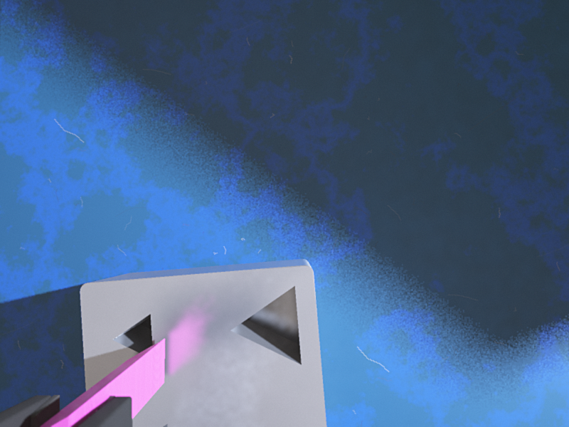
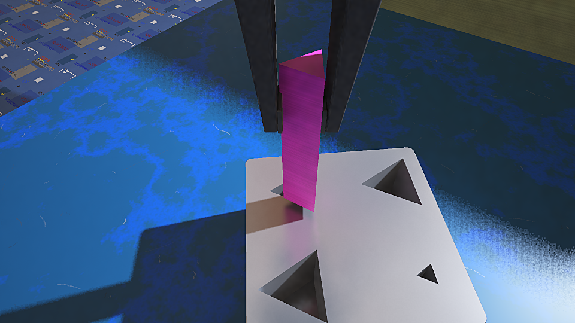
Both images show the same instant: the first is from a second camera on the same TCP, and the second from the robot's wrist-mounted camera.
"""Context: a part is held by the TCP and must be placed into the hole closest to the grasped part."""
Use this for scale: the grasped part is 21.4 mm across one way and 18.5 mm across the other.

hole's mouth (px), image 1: [138, 337]
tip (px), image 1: [152, 360]
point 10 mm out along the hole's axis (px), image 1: [131, 342]
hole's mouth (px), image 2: [290, 189]
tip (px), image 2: [303, 197]
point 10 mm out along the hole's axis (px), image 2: [289, 180]
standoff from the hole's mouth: 5 mm
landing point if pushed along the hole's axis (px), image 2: [303, 202]
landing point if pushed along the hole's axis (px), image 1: [154, 357]
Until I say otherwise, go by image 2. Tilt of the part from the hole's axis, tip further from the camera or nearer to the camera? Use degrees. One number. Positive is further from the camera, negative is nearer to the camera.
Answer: 0
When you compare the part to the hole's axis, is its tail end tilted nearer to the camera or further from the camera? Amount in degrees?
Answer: 0 degrees
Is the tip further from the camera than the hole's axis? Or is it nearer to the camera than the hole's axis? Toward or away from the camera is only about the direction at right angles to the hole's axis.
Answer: nearer
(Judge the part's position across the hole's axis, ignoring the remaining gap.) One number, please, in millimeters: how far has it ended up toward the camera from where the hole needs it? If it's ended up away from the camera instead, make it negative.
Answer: +10 mm
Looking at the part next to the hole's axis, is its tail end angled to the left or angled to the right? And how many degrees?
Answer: 0 degrees
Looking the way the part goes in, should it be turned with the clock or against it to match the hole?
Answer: Against it
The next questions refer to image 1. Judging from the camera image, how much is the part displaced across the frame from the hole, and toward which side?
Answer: 8 mm toward the right
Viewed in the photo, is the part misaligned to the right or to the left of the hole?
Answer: Right
